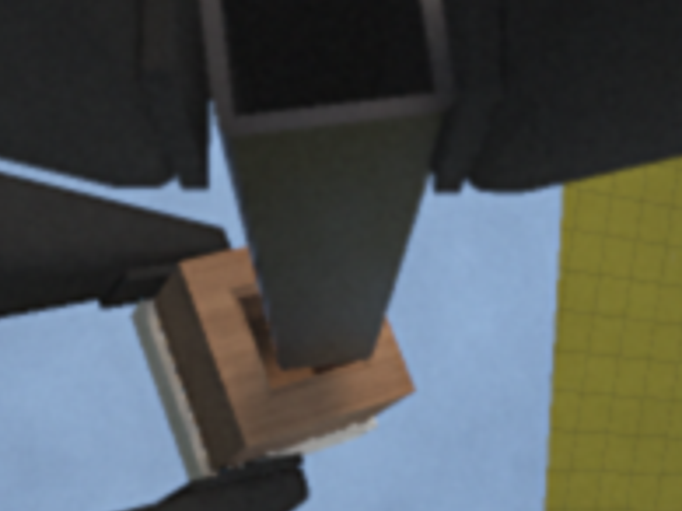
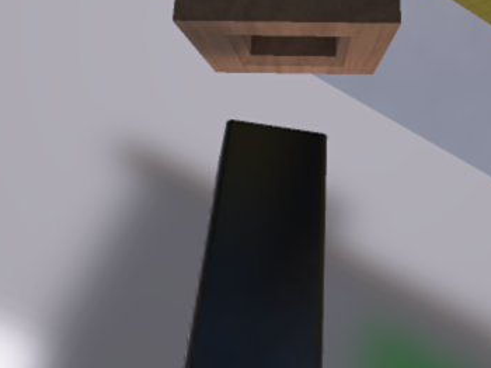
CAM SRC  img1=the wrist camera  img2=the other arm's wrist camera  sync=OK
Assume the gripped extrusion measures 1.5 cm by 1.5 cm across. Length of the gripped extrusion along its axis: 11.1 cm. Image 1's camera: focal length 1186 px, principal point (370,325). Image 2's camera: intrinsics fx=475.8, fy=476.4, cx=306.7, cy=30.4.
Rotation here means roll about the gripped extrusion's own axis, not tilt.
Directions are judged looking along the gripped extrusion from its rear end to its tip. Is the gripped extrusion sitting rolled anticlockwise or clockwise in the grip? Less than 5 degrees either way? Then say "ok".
anticlockwise

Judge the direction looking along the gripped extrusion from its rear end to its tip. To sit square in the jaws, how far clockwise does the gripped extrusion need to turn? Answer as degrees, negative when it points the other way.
7.8

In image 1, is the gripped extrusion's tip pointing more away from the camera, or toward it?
away
